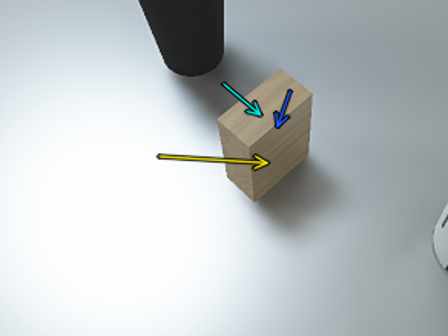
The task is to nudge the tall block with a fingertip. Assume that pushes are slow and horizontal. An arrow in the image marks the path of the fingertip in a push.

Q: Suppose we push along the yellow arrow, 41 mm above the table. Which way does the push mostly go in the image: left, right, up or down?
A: right

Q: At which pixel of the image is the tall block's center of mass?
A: (267, 138)

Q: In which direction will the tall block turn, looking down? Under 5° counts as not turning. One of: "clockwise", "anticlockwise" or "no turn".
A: anticlockwise
